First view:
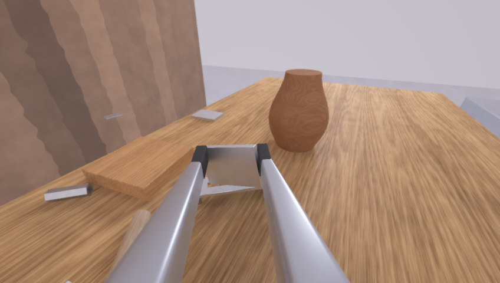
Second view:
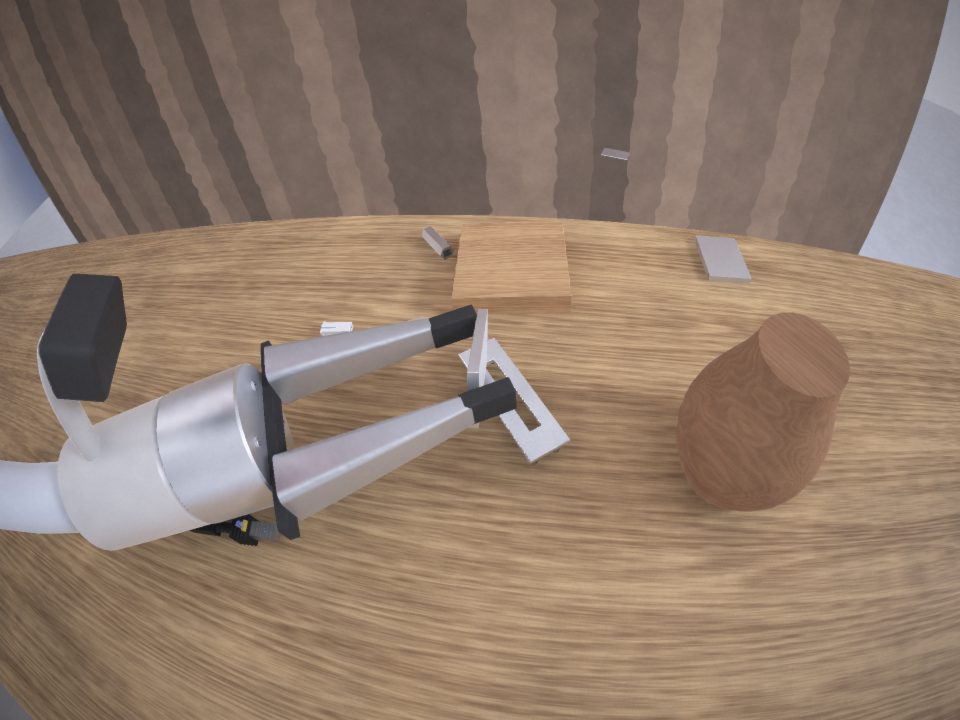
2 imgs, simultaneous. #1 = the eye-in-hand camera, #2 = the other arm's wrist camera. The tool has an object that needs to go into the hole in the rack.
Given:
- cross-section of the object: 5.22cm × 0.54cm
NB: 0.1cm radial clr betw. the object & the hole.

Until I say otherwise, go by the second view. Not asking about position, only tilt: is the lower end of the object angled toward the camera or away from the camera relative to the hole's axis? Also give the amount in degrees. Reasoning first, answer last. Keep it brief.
If it were straight, the object would be seen about 35° from end-on
It's seen about 47° from end-on
Its back end leans 47 - 35 = 12° away from the camera, so its lower end points toward the camera
=> toward, 12 degrees

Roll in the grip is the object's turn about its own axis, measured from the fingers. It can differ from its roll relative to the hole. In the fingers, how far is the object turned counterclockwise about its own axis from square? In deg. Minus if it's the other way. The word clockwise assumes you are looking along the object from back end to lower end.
-25

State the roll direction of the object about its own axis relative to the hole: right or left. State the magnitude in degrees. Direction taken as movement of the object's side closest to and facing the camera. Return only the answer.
left, 32 degrees

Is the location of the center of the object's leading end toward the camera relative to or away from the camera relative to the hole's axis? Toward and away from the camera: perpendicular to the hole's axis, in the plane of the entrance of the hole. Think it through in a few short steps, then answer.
The second view: lower end at x=478, y=392, hole at x=510, y=393
The first view: lower end at x=235, y=183, hole at x=234, y=181
Let g be the gap along the axis, d the offset away from the second view's camera, and s the offset to the right in the second view
s ≈ -18.1 mm
In the second view it looks 1.6 mm out along the axis: 0.56 g + 0.83 d + 0.05 s = 1.6
In the first view it looks 0.1 mm across the axis (right is positive): -0.95 d + 0.31 s = 0.1
Solving: g = 13.4 mm, d = -6.0 mm
=> toward

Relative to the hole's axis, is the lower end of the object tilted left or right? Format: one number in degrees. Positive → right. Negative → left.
-7
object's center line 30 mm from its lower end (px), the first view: x=227, y=153
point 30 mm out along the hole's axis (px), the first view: x=233, y=156
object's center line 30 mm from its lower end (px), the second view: x=478, y=349
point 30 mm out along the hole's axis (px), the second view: x=508, y=361
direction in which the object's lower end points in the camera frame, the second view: [-0.01, 0.78, 0.63]
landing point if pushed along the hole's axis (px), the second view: x=480, y=405
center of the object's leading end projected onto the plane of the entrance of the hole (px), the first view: x=235, y=194
